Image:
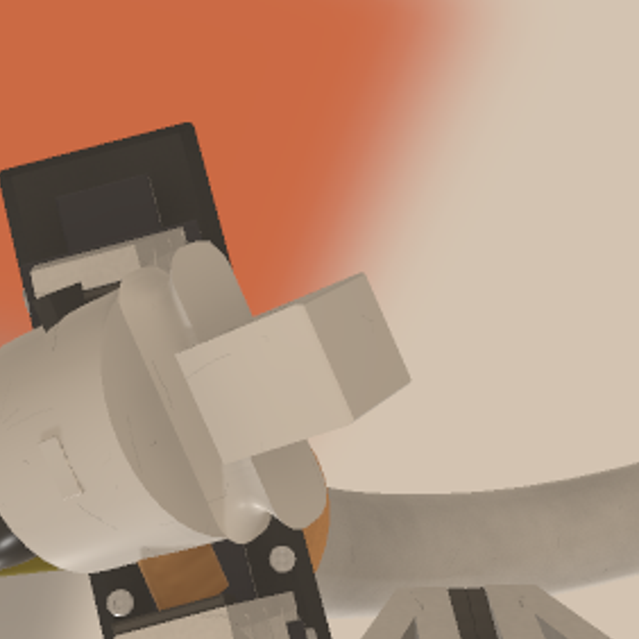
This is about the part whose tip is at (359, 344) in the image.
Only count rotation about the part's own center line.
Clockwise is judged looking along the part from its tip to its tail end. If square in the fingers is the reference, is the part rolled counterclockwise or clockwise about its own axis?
counterclockwise

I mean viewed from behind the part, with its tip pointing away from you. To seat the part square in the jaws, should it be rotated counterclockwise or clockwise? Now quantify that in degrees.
17° counterclockwise
